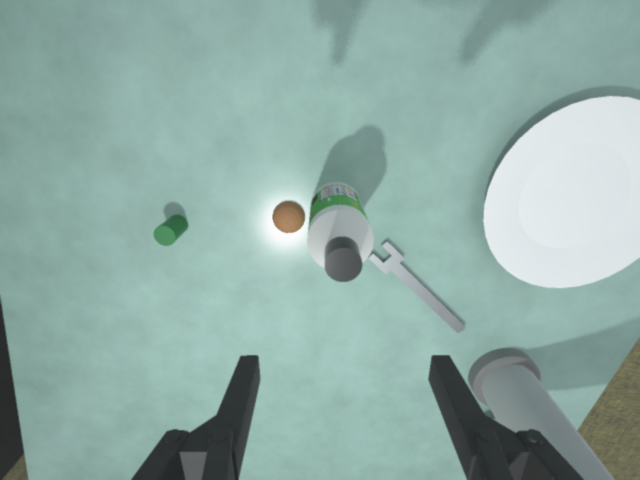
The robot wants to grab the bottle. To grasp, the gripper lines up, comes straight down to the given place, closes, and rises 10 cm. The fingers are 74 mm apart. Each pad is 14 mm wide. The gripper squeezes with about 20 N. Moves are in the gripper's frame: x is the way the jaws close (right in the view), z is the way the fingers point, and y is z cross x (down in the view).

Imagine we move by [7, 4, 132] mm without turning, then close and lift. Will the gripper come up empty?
No

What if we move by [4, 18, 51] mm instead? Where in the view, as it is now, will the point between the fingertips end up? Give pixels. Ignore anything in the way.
[345, 331]

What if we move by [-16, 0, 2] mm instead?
[308, 366]

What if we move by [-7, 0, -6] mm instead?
[329, 378]

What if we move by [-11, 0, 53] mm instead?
[320, 302]
